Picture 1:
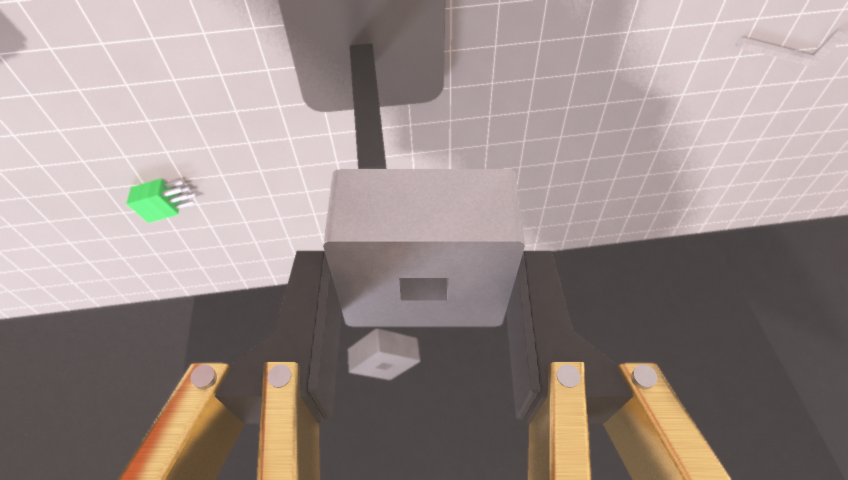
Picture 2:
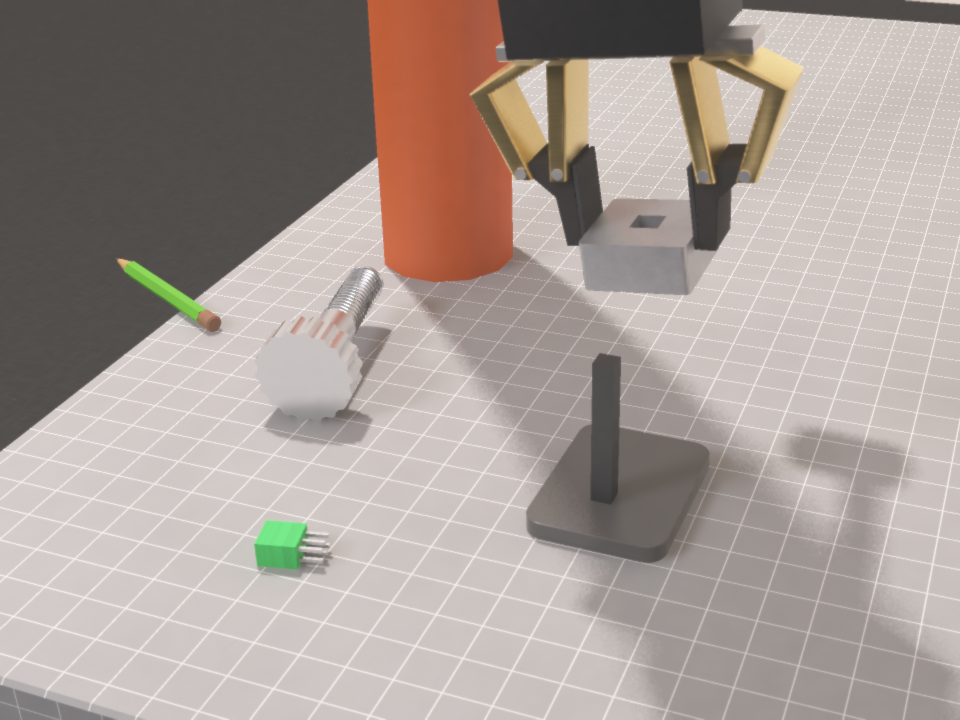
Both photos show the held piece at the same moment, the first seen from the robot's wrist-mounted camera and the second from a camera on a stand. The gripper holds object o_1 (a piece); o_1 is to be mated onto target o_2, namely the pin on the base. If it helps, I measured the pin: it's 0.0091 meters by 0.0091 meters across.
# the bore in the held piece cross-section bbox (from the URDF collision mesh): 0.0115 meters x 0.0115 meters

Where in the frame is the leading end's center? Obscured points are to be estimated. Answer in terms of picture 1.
(424, 222)
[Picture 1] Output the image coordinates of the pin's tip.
(373, 176)
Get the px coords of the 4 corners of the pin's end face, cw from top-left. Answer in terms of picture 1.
(357, 167), (386, 164), (388, 184), (361, 186)
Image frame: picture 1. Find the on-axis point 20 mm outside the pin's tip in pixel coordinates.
(377, 224)
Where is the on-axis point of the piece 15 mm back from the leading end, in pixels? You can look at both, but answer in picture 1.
(424, 271)
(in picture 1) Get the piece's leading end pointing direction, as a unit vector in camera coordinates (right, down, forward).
[0.00, -0.83, 0.55]
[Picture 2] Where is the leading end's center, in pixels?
(652, 268)
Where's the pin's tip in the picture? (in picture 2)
(606, 360)
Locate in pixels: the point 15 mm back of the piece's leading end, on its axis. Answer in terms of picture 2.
(649, 233)
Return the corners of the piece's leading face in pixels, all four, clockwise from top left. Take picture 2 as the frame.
(619, 243), (720, 246), (690, 295), (583, 290)
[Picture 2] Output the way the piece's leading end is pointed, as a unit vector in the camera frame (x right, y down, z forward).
[0.16, 0.87, 0.47]
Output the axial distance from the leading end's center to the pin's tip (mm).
34.4 mm
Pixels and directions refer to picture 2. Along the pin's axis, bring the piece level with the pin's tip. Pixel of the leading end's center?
(650, 345)
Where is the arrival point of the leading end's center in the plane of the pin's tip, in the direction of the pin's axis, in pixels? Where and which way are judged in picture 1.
(409, 132)
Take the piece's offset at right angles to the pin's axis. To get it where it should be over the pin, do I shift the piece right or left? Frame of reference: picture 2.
left
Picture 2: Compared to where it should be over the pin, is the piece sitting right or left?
right
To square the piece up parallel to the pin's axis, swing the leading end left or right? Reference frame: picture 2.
Left
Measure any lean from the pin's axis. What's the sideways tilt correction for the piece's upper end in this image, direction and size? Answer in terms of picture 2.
Right, 8°
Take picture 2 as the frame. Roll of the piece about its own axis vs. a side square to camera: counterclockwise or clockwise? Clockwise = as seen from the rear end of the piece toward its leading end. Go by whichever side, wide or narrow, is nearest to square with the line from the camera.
Clockwise
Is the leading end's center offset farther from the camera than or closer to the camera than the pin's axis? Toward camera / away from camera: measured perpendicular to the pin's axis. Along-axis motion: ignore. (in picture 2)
Farther
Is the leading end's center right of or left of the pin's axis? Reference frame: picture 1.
Right
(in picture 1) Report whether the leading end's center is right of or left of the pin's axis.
Right
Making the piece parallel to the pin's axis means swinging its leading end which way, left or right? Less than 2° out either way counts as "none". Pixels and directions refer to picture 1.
Left
